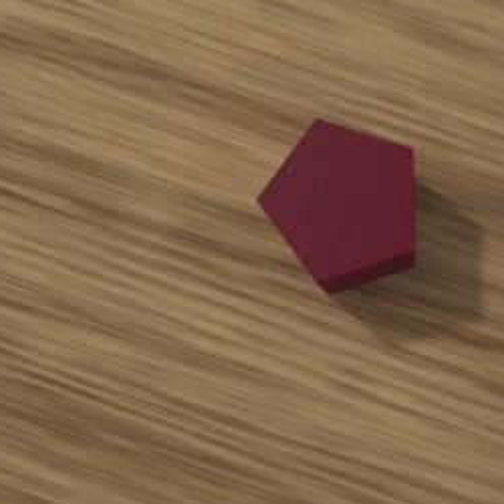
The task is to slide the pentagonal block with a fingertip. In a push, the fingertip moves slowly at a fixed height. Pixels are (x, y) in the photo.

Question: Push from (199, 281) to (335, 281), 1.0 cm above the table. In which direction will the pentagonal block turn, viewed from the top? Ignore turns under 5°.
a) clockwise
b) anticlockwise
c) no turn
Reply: b
